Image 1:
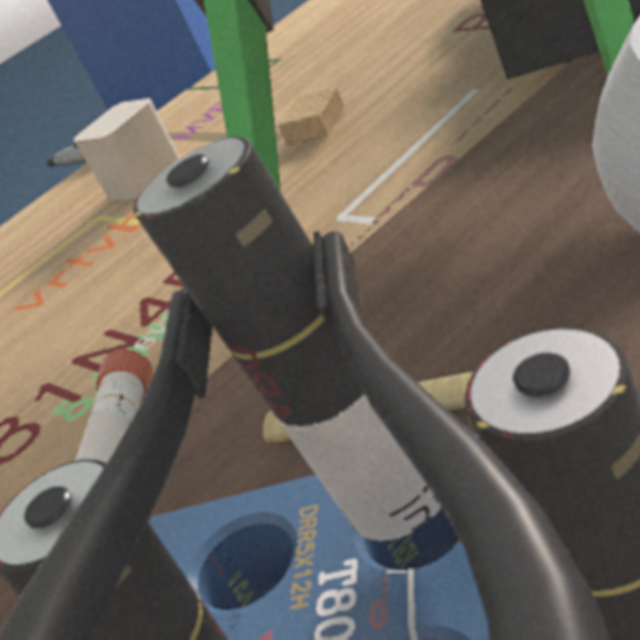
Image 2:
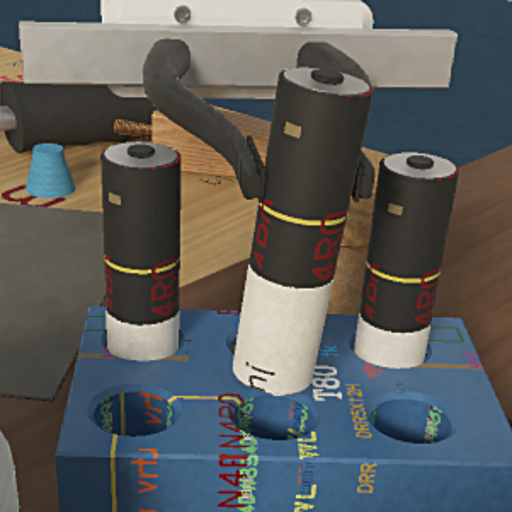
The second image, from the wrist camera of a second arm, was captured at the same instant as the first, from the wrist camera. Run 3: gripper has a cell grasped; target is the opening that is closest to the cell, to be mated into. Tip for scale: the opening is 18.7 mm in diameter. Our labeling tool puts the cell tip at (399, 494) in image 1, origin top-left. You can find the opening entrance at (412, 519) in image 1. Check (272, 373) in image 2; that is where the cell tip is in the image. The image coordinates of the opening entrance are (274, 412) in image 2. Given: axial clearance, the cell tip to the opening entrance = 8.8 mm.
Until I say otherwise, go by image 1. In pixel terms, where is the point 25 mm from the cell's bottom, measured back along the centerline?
(328, 386)
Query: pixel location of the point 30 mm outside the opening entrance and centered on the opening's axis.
(346, 388)
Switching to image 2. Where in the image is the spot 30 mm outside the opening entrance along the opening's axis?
(284, 295)
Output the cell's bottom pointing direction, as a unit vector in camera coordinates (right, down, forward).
[-0.14, 0.82, 0.55]
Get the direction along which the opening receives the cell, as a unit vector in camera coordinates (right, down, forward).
[-0.05, 0.82, 0.57]
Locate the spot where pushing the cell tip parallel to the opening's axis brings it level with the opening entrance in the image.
(269, 405)
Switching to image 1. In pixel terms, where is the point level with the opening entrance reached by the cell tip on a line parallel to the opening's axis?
(418, 531)
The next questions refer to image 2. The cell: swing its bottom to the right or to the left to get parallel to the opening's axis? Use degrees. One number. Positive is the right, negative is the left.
5
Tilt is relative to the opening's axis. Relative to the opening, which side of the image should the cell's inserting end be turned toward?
Right
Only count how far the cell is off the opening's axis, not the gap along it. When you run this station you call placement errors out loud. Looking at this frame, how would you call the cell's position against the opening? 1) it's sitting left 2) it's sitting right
1
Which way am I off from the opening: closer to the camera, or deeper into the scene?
Deeper into the scene.
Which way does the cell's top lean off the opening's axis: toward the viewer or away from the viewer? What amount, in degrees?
away, 1 degree
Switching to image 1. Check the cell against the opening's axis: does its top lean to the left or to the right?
left
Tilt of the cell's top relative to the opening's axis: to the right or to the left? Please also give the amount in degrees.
left, 5 degrees
